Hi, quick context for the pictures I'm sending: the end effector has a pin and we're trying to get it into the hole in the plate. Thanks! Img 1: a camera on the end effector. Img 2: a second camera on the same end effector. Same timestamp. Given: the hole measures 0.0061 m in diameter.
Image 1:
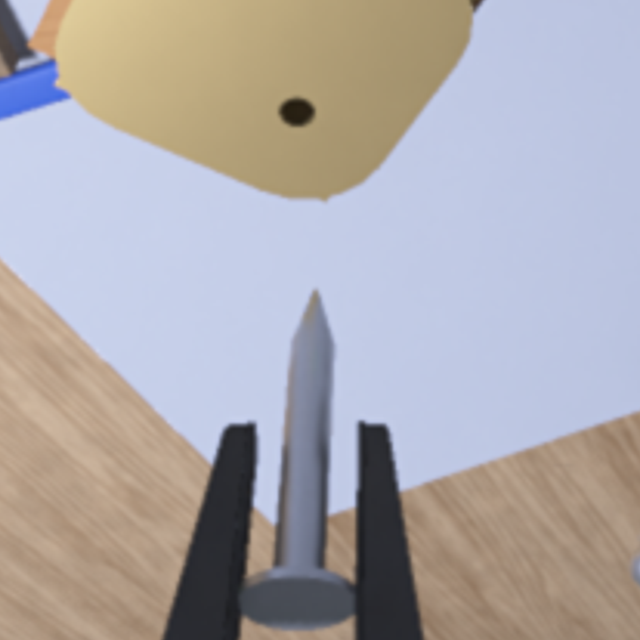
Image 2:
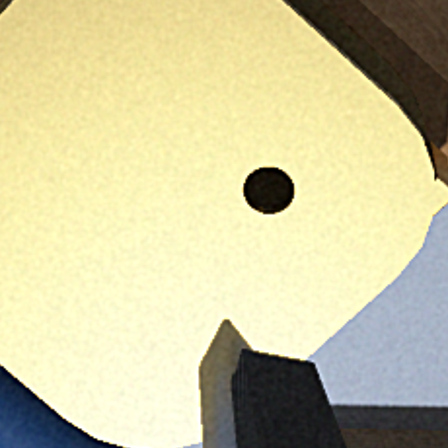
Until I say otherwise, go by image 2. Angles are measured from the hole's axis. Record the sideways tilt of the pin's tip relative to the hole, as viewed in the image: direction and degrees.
Left, 6°

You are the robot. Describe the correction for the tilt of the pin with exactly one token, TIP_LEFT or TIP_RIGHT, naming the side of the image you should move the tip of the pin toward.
TIP_RIGHT

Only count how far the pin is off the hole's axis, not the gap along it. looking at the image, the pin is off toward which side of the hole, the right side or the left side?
the left side

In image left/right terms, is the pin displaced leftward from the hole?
Yes

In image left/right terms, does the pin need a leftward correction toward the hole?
No

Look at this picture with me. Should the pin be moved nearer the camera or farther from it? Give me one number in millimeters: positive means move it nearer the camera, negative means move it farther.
-6.0 mm
